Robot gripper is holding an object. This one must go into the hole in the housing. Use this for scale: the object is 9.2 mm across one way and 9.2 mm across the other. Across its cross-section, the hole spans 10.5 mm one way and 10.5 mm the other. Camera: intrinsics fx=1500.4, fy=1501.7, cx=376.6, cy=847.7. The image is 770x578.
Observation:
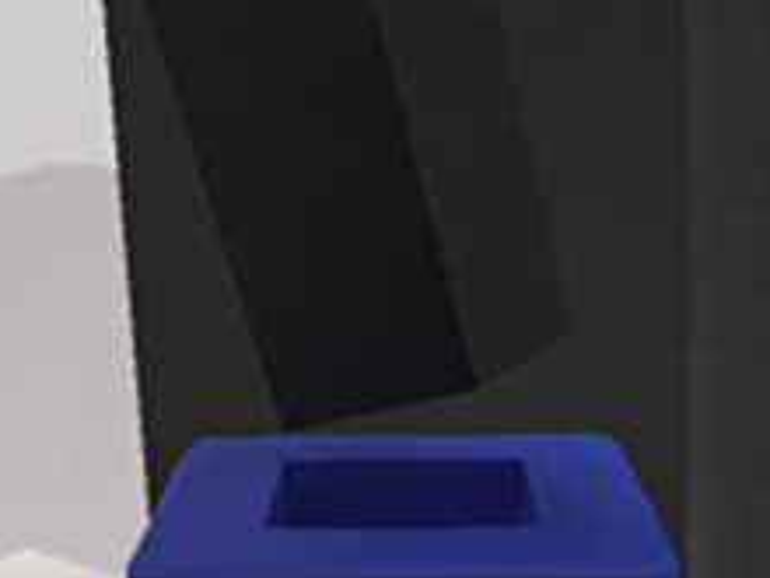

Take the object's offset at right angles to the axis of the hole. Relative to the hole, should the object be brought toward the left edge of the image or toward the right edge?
It should be brought toward the left edge.
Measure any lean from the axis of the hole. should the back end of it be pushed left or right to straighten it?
right
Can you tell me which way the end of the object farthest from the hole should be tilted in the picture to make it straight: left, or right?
Right
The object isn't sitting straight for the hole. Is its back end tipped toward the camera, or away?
Away
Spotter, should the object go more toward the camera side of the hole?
Yes
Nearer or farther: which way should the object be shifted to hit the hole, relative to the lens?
Nearer
